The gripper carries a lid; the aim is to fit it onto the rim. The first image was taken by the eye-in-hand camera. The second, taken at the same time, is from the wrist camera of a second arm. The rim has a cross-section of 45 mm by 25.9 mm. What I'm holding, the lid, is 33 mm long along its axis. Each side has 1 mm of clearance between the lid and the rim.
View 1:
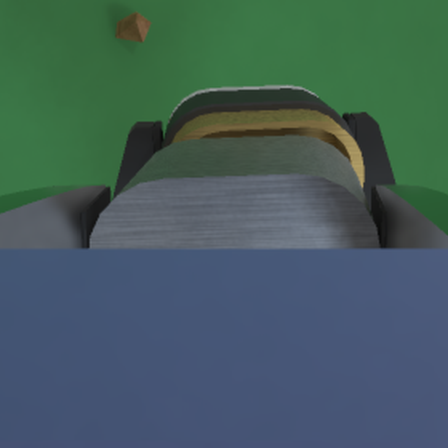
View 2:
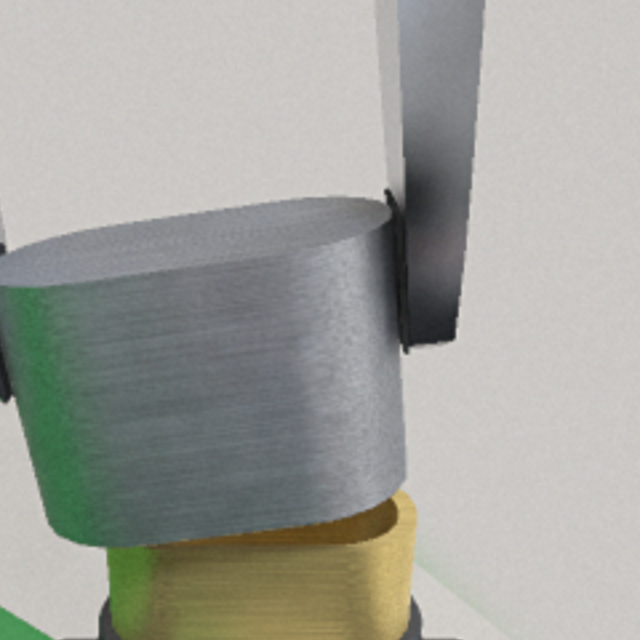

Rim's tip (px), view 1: (266, 178)
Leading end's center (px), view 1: (247, 205)
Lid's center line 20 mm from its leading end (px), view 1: (240, 237)
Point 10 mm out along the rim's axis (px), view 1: (270, 190)
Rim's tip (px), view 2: (260, 509)
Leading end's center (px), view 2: (226, 486)
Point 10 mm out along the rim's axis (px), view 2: (260, 443)
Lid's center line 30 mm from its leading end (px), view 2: (189, 264)
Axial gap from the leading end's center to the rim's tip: 5 mm
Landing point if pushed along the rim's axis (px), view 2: (226, 522)
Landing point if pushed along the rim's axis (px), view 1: (246, 198)
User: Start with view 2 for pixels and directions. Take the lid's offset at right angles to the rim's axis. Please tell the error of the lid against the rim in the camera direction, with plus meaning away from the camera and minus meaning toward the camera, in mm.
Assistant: -4 mm
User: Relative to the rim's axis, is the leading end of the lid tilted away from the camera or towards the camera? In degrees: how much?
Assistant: 0°
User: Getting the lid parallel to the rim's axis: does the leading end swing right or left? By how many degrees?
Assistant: Left, 8°
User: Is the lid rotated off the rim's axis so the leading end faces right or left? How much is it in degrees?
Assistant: Right, 8°
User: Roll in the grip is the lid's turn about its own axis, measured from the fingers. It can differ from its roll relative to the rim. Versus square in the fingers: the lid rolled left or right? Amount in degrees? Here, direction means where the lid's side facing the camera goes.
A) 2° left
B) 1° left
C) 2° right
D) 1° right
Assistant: C
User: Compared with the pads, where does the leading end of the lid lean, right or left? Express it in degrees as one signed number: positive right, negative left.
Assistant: 0
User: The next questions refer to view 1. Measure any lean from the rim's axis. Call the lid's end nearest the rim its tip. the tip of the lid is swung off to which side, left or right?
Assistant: right
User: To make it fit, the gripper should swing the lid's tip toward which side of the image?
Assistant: Left
